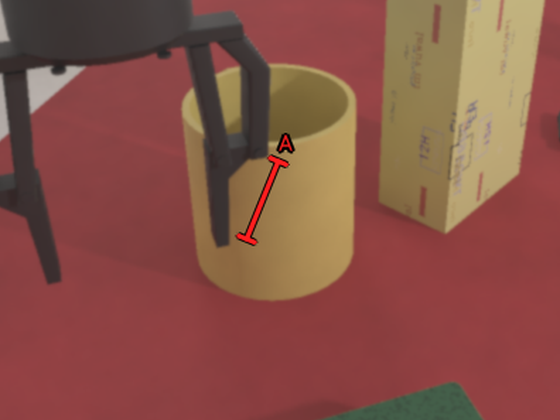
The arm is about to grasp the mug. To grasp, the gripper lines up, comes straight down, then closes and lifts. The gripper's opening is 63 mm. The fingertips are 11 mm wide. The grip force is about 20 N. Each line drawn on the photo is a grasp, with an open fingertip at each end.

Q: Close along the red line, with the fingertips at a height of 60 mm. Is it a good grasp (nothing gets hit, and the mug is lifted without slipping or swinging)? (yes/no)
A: yes
